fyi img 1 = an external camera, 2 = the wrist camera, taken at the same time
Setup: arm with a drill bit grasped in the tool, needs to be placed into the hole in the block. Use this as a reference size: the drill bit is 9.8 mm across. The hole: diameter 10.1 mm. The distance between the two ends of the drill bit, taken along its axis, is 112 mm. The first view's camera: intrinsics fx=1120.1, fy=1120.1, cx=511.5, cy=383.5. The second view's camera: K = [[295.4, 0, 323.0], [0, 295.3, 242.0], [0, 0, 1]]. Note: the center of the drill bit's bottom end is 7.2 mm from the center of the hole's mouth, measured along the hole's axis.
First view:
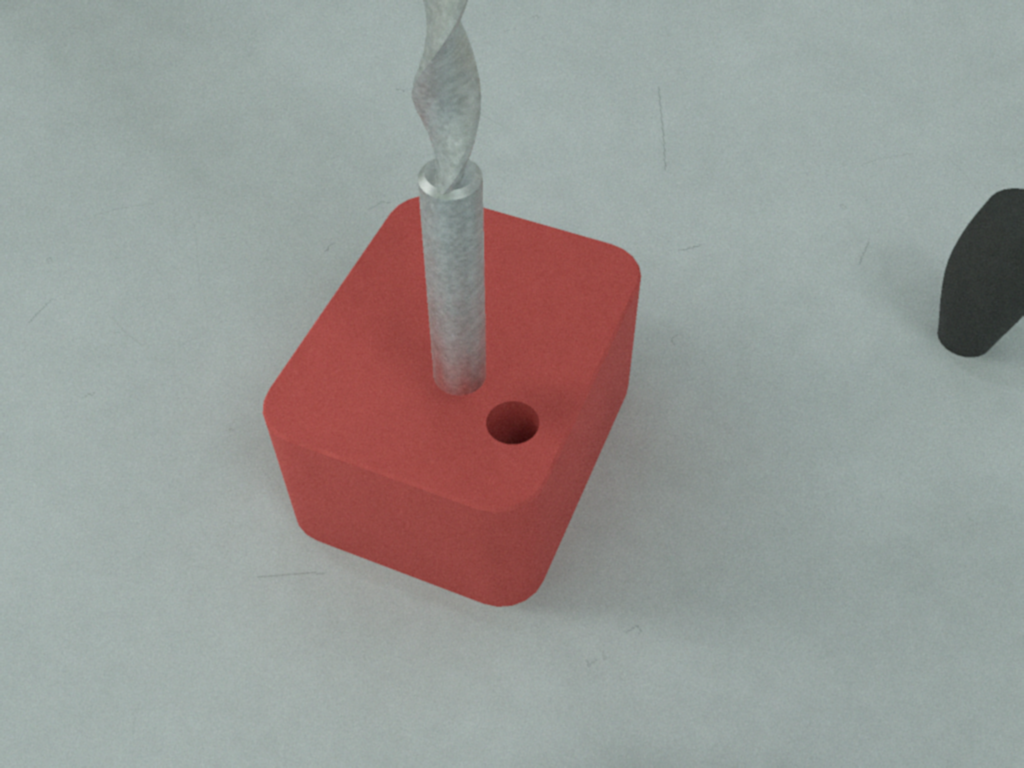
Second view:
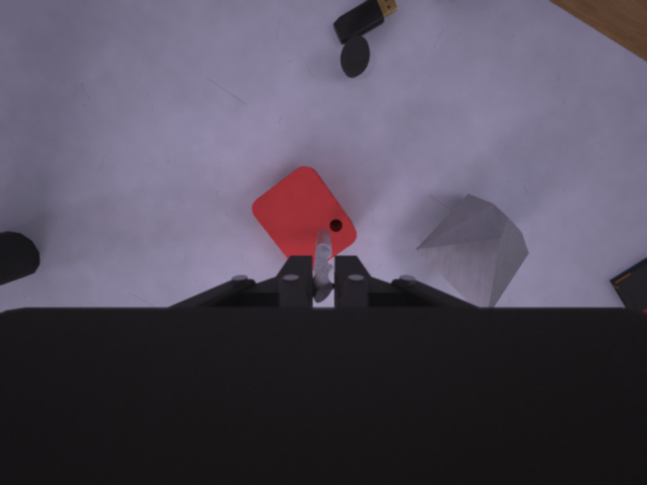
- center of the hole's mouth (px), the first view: [512, 422]
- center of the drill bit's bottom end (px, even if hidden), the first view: [460, 377]
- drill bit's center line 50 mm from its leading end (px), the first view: [450, 174]
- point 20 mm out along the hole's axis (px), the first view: [511, 355]
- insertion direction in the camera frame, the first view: [0.01, 0.61, 0.79]
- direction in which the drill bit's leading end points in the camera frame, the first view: [-0.01, 0.60, 0.80]
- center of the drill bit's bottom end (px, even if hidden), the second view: [323, 234]
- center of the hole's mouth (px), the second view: [335, 225]
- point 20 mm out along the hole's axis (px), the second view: [336, 230]
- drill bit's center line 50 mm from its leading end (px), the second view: [323, 251]
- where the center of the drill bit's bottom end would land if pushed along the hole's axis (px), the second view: [323, 232]
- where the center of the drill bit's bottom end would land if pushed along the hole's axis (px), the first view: [461, 400]

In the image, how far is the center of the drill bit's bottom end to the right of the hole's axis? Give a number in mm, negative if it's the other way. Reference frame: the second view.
-9.5

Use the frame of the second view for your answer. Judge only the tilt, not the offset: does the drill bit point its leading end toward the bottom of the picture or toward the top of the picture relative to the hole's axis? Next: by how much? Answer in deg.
down, 1°

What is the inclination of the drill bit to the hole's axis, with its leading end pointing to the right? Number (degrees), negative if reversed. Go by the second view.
-1

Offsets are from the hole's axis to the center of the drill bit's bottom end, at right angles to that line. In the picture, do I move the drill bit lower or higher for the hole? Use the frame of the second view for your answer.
Move it higher in the picture.
